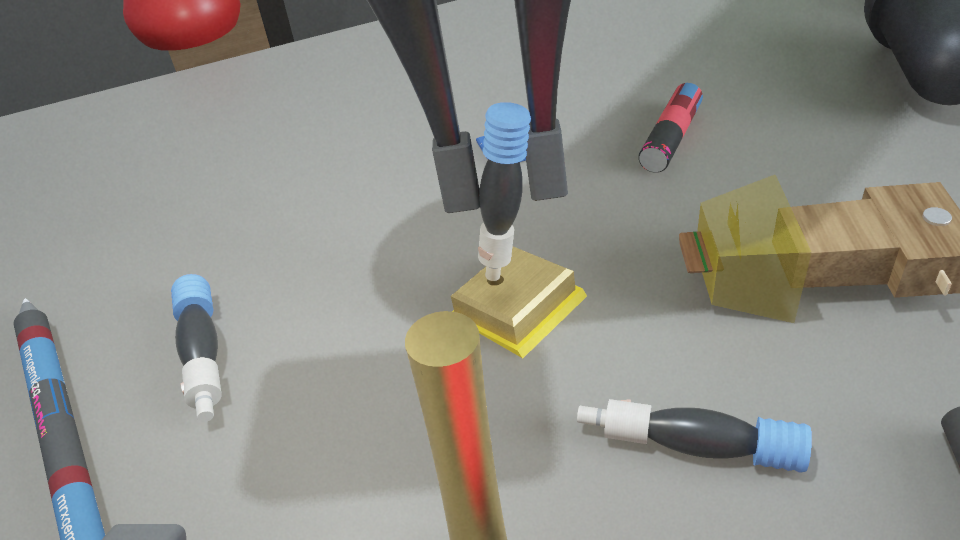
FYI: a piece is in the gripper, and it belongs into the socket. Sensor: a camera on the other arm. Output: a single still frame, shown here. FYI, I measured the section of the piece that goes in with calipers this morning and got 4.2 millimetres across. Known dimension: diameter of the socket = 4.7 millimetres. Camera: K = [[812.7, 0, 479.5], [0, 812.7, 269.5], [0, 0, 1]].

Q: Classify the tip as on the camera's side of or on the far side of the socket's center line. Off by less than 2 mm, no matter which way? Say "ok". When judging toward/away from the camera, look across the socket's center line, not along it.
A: ok
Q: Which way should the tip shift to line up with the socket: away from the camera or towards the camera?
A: Towards
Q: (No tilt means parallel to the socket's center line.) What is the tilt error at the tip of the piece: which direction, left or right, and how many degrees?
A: Left, 12°
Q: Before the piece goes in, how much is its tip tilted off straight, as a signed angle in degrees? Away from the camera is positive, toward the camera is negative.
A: +2°
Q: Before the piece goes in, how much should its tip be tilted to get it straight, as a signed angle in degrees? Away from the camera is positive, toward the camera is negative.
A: -2°
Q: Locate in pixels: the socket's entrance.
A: (495, 279)
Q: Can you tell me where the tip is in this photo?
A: (492, 276)
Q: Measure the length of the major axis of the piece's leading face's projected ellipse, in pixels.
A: 15
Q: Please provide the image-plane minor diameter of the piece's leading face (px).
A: 9
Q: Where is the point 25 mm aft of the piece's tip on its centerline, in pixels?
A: (499, 204)
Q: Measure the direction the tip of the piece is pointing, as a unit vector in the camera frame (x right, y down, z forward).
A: [-0.06, 0.76, 0.64]
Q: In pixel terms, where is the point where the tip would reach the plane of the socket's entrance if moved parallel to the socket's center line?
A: (493, 277)
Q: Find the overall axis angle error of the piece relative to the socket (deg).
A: 12
